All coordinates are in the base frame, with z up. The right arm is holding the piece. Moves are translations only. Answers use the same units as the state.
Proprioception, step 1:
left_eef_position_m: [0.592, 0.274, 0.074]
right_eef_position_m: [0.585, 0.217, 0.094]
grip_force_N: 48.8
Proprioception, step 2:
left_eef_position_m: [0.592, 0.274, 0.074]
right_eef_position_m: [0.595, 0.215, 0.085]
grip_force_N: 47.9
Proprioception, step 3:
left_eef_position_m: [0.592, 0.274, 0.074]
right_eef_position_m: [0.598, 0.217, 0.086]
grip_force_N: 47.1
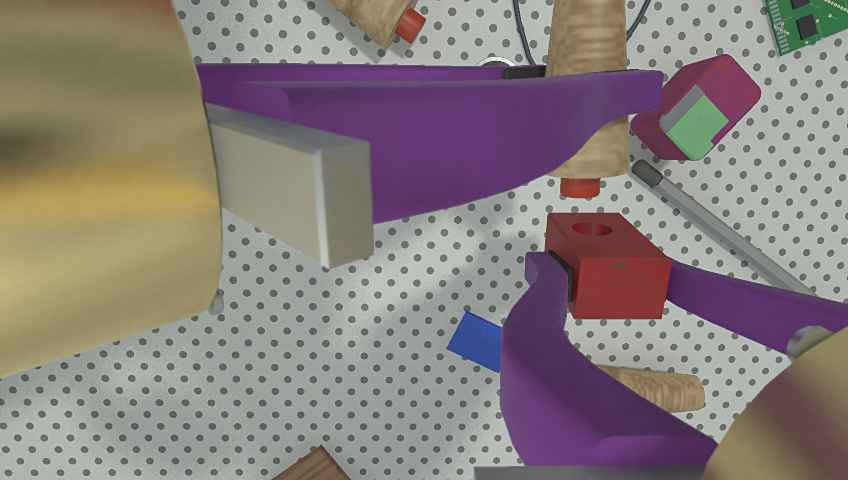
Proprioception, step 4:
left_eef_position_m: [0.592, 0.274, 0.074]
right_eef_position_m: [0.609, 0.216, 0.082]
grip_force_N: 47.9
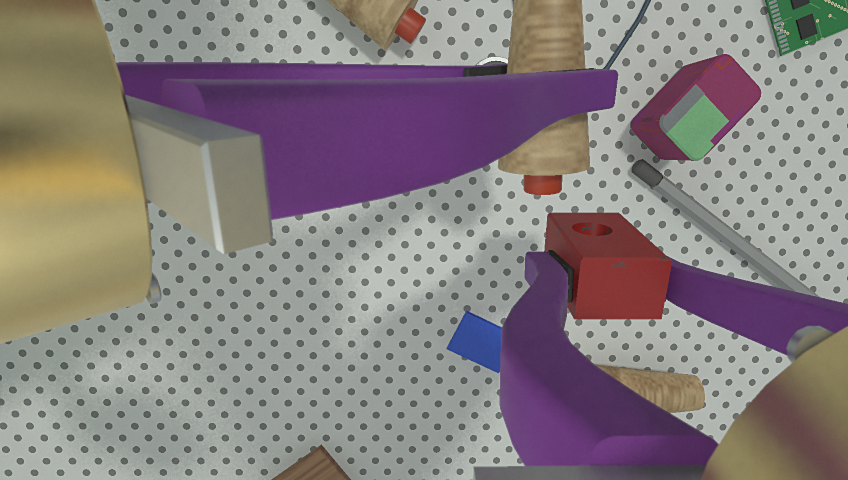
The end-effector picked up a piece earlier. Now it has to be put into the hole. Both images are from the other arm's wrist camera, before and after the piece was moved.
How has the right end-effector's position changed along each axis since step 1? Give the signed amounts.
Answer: [0.024, -0.001, -0.012]
